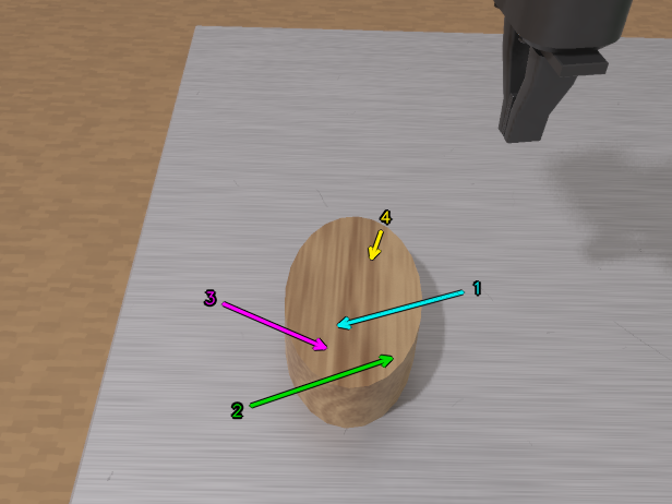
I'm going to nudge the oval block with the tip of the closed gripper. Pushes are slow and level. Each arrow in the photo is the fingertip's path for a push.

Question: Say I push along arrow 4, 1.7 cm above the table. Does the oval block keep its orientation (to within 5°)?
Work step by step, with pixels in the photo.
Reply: The push goes from (381, 231) to (371, 257).
In the photo, it goes mostly down.
The center of mass is at (351, 313).
The push's line passes through the center of mass.
Pushing down, through the center of mass, slides it with almost no turn.
Answer: Yes
